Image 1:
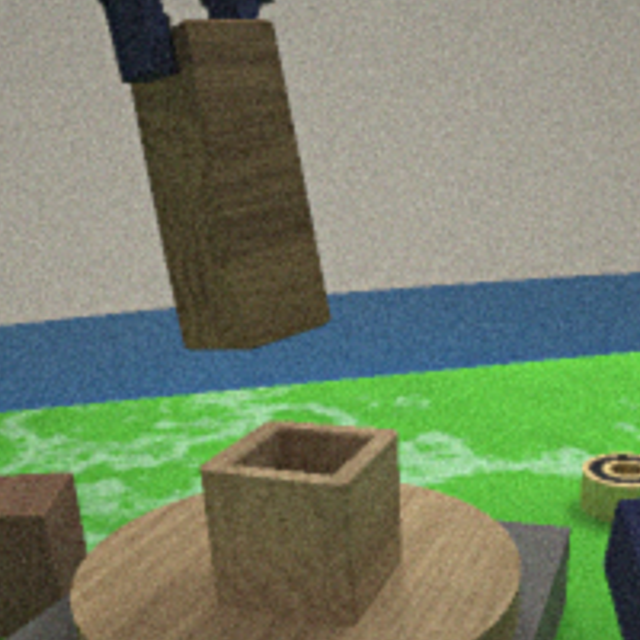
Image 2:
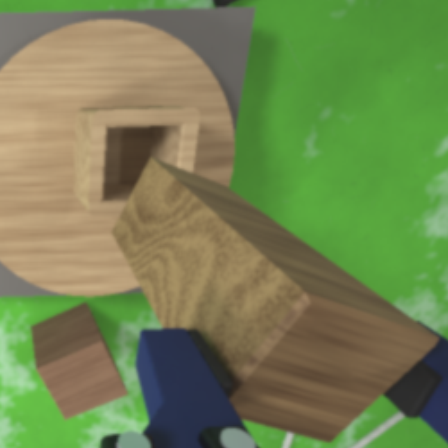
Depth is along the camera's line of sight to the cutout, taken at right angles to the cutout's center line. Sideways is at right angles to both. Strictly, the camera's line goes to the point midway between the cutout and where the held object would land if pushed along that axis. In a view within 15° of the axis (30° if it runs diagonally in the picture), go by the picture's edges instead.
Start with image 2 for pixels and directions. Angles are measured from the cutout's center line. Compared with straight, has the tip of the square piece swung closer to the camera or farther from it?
closer
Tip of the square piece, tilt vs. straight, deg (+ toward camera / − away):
4°
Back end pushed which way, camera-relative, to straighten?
Toward the camera.
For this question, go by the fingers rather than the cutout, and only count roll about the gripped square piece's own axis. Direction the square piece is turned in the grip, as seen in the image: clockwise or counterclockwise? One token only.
clockwise
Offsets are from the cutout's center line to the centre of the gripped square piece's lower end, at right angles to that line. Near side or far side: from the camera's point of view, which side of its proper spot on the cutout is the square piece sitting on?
Far side
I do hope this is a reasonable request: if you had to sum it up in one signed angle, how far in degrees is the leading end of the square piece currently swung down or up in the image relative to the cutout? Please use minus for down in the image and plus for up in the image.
+7°
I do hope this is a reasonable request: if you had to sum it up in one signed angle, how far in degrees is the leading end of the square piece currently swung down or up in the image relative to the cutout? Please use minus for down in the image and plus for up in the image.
+7°
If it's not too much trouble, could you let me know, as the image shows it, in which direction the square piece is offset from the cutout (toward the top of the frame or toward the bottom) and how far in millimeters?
Toward the bottom of the frame, 9.9 mm
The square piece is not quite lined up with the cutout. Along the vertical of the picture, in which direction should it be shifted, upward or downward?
Upward
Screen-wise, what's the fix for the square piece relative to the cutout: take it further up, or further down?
Take it further up on the screen.
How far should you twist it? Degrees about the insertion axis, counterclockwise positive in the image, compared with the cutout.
+21
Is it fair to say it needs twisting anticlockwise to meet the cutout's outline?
Yes
